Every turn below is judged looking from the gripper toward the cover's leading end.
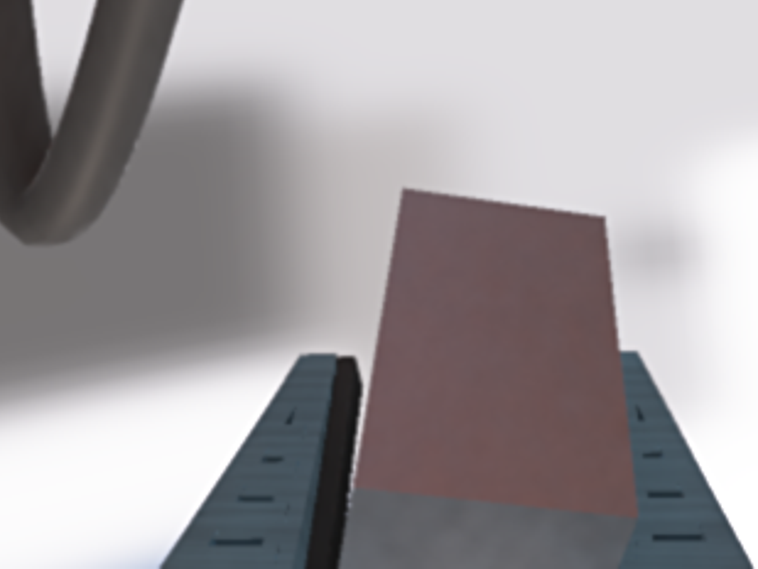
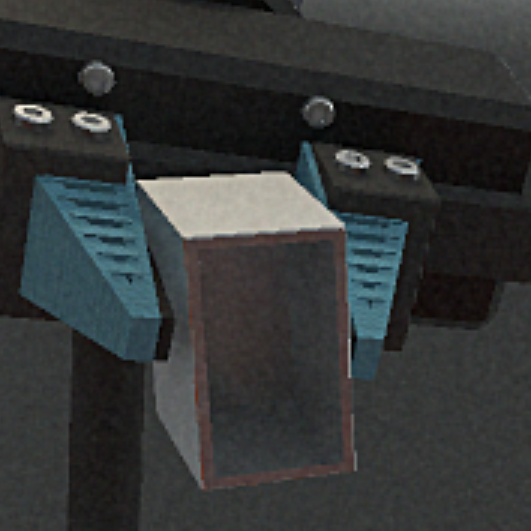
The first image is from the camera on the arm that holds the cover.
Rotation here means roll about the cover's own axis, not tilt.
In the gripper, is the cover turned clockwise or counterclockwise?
Clockwise

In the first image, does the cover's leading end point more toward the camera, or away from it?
Away

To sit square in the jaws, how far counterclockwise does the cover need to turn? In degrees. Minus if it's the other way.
11
